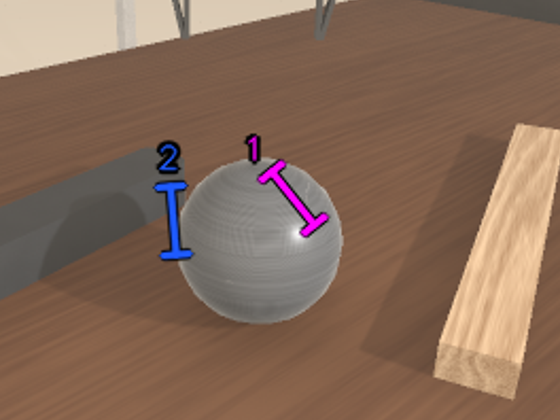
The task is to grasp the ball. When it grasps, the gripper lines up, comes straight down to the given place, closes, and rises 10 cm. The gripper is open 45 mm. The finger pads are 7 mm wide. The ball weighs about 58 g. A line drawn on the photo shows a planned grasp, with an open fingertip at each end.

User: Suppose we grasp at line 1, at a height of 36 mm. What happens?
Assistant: A finger hits the ball on the way in.
